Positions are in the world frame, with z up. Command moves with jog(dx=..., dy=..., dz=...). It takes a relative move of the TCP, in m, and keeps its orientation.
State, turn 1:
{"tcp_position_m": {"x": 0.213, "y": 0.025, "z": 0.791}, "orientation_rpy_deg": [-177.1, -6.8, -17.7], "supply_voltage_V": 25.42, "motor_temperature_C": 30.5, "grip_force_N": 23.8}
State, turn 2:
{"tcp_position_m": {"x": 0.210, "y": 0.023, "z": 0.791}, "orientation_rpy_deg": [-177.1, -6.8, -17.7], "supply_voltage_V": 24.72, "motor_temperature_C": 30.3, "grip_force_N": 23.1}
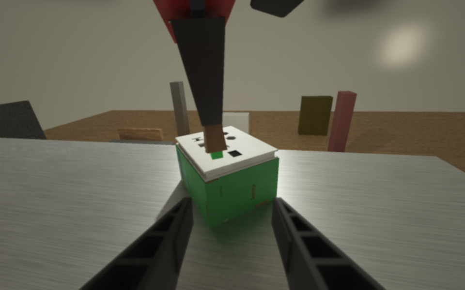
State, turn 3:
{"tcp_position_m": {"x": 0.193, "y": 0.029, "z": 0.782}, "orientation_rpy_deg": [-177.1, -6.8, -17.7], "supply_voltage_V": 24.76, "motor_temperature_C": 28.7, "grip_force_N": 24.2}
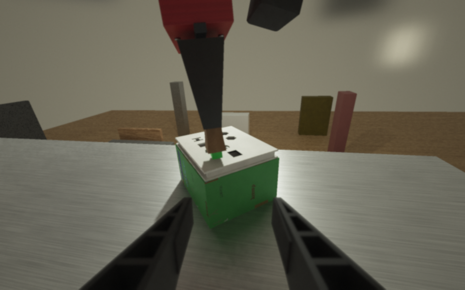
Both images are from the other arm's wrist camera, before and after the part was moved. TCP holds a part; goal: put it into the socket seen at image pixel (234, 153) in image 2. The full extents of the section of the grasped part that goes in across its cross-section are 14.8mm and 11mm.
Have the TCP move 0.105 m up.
jog(dx=0.000, dy=0.000, dz=0.105)
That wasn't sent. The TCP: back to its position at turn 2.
jog(dx=0.017, dy=-0.006, dz=0.009)
